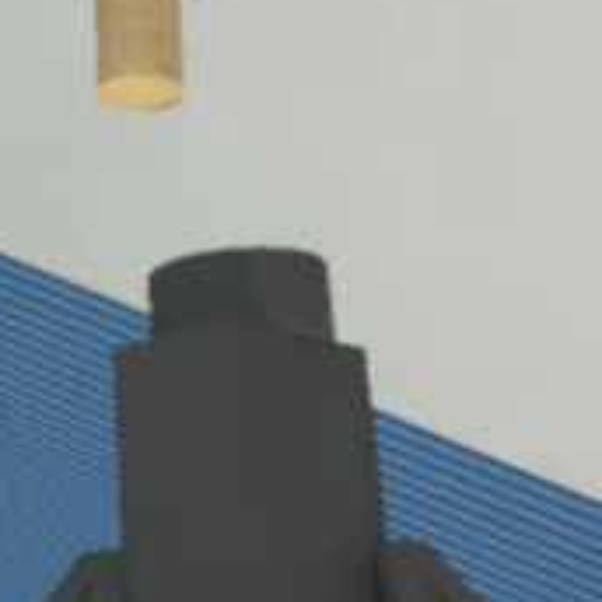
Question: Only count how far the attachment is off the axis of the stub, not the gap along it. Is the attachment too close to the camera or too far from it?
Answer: Too far
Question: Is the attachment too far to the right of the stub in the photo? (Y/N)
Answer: Y
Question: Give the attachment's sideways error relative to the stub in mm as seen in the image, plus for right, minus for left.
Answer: +11 mm
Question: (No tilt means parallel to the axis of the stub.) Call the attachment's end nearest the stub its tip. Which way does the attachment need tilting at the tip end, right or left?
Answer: Right
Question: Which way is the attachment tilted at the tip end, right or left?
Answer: Left
